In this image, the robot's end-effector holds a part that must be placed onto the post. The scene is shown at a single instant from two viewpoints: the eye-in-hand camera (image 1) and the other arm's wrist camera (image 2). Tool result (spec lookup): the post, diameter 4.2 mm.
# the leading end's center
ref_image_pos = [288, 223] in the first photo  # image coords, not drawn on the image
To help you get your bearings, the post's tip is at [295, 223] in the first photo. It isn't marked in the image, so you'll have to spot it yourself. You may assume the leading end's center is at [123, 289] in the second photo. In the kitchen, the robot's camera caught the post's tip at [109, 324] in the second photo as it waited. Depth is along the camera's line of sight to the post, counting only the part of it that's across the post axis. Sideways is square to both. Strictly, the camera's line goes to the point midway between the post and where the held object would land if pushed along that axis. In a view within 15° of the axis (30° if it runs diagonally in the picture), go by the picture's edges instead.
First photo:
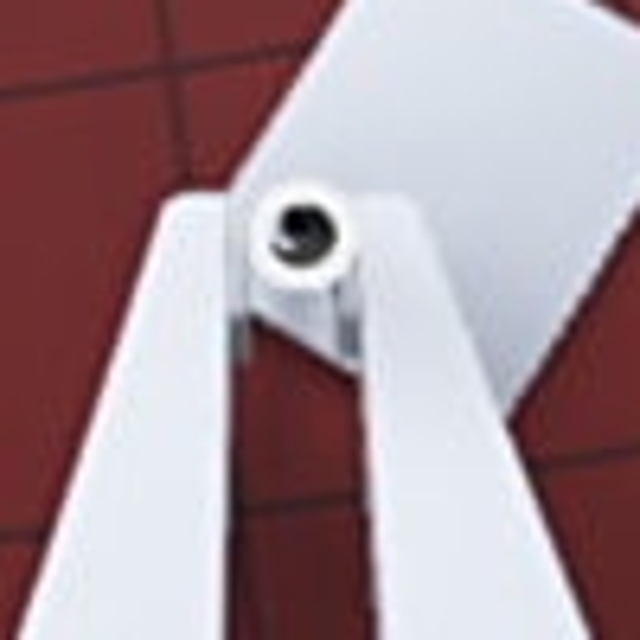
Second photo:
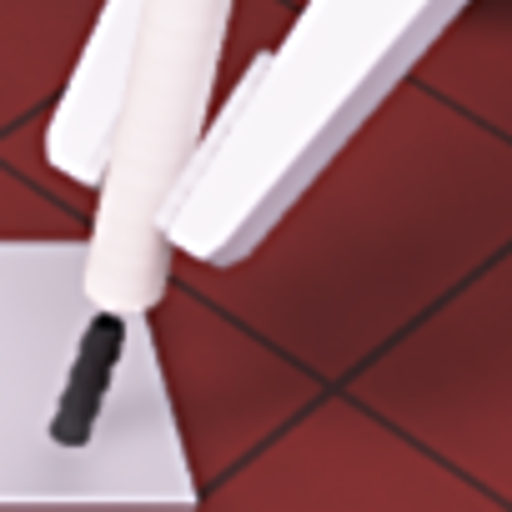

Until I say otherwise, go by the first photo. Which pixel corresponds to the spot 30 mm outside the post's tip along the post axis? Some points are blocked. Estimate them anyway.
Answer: [249, 226]
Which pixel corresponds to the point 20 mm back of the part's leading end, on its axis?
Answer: [293, 227]
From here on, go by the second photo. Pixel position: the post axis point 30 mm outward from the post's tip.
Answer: [207, 55]
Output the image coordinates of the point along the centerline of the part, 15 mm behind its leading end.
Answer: [154, 145]
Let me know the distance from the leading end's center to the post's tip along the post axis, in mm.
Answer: 4.4 mm
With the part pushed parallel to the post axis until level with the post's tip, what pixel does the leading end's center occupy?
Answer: [109, 325]
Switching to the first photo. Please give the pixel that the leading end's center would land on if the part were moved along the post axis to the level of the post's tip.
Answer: [294, 223]
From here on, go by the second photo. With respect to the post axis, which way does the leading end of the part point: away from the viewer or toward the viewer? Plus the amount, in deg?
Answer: Toward, 5 deg
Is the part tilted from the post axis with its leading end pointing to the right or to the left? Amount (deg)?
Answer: Right, 7 deg
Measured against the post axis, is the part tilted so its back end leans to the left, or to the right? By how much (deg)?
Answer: Left, 7 deg
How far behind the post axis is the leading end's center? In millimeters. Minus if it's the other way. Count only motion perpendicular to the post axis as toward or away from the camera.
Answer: -0.1
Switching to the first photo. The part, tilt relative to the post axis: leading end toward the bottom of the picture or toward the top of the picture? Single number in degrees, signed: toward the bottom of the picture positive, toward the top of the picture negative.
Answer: 0
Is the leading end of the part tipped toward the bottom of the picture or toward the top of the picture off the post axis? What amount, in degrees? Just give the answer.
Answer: 0 deg
